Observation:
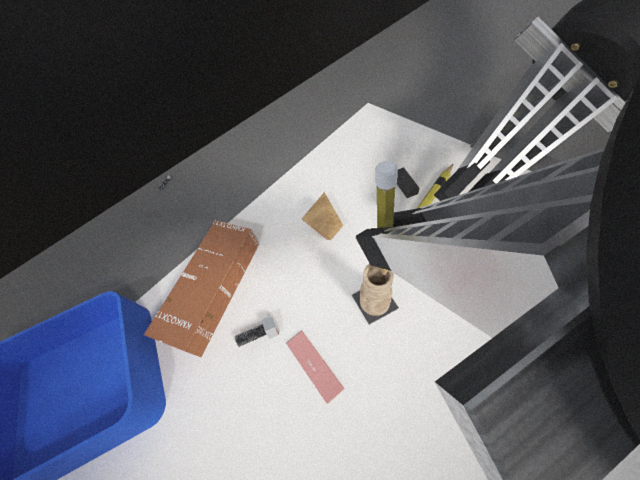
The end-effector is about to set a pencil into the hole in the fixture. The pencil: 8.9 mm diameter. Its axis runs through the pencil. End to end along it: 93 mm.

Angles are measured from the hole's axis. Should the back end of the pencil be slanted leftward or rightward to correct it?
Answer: It should be slanted rightward.
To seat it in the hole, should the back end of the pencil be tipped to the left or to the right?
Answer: right
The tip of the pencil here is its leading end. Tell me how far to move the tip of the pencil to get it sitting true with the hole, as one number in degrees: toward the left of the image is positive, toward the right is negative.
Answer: 4°
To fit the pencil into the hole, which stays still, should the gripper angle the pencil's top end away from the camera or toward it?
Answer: Angle the top end 3 degrees toward the camera.
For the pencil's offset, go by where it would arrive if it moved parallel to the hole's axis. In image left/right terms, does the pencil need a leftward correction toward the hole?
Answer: Yes
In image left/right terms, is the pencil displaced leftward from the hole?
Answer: No
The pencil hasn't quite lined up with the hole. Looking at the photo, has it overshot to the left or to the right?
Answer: It has overshot to the right.
